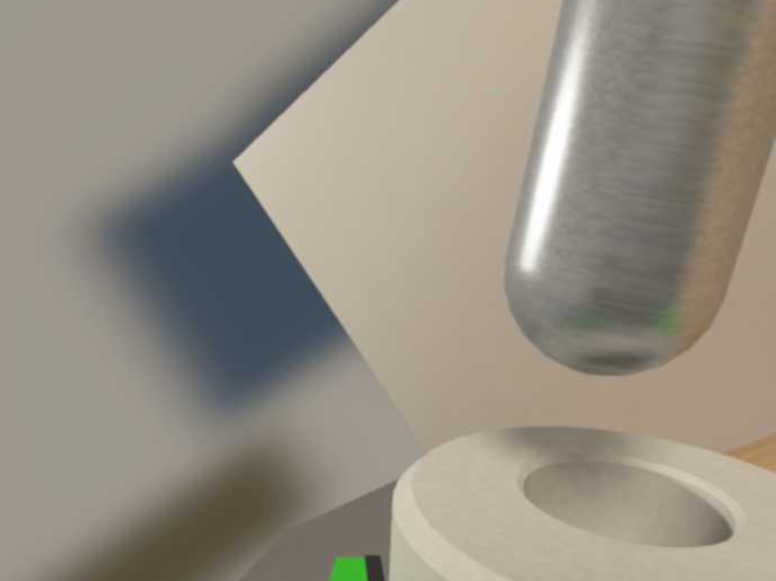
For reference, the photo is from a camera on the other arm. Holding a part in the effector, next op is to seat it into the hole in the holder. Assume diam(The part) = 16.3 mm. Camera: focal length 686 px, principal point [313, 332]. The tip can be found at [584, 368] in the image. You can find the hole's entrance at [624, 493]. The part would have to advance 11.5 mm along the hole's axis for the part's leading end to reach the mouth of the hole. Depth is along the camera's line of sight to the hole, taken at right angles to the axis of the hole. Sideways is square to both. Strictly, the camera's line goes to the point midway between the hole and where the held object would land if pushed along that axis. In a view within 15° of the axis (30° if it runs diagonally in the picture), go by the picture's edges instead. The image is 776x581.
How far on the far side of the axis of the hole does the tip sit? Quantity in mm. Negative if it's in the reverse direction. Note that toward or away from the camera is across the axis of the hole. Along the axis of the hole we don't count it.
-3

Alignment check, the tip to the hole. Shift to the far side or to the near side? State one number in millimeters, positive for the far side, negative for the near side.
3
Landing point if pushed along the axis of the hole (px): [570, 497]

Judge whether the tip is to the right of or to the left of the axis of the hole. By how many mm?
Left, 4 mm

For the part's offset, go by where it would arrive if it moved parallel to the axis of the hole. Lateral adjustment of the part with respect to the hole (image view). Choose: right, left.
Right
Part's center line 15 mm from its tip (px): [633, 184]
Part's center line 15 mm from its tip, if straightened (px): [603, 182]
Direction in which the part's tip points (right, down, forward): [-0.15, 0.95, 0.26]

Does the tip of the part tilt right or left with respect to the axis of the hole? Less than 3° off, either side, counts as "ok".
Left
